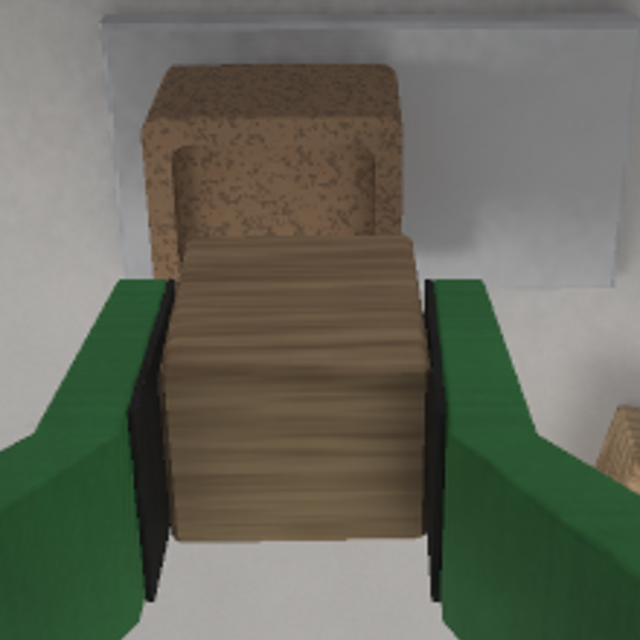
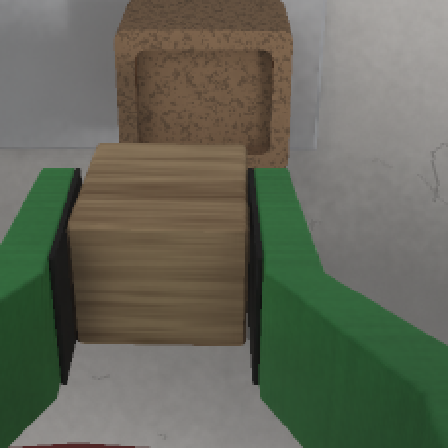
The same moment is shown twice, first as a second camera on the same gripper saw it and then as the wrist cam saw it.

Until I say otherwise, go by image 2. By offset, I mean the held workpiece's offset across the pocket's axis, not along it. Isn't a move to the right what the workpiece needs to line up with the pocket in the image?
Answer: Yes

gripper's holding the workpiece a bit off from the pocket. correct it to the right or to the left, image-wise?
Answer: to the right

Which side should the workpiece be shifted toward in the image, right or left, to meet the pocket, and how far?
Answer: Right, 4 mm

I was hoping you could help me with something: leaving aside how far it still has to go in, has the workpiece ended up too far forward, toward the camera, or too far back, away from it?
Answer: back

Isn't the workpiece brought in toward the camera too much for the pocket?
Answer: No
